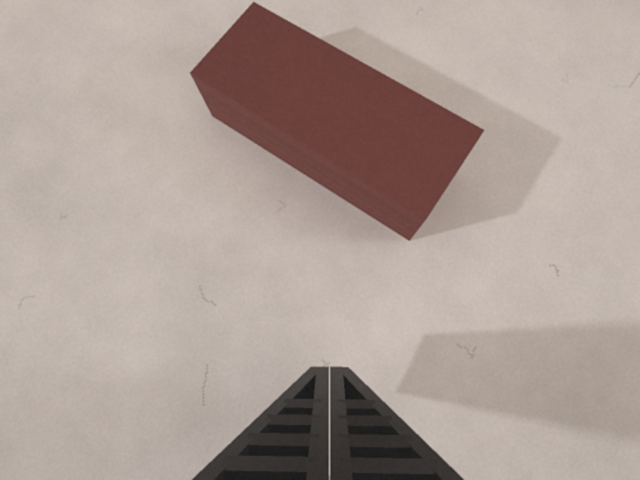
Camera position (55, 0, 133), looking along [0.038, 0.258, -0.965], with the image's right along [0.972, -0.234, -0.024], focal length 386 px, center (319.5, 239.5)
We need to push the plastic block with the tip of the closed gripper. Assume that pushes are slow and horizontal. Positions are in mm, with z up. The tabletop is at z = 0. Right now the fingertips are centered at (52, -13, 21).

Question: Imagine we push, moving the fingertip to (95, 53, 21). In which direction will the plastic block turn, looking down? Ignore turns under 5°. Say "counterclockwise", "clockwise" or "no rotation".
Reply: counterclockwise
